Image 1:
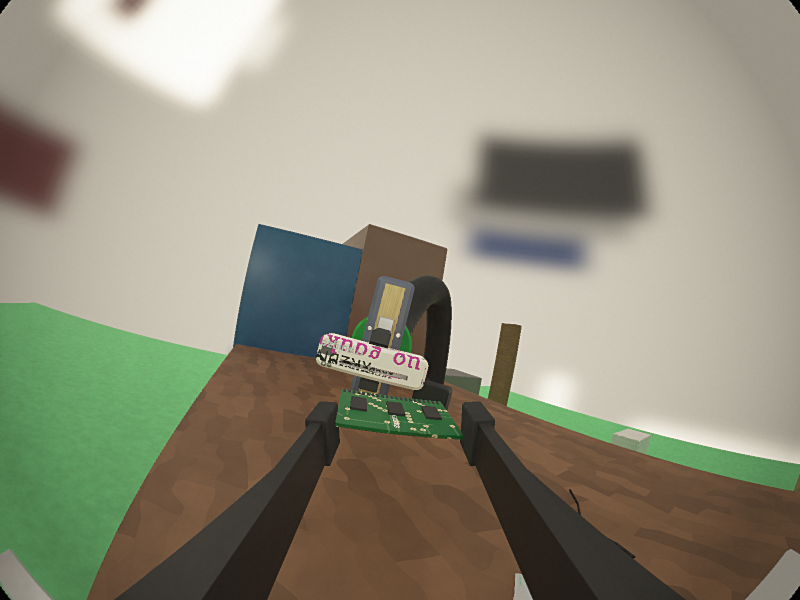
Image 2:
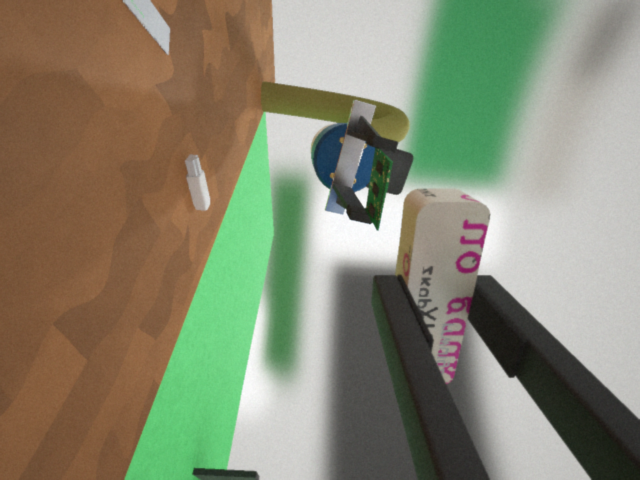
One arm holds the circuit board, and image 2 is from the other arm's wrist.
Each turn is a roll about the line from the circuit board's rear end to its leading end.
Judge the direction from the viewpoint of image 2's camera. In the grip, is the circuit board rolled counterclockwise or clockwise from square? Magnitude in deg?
Counterclockwise, 10 deg
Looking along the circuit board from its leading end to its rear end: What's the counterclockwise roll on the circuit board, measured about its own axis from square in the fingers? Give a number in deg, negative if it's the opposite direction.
10
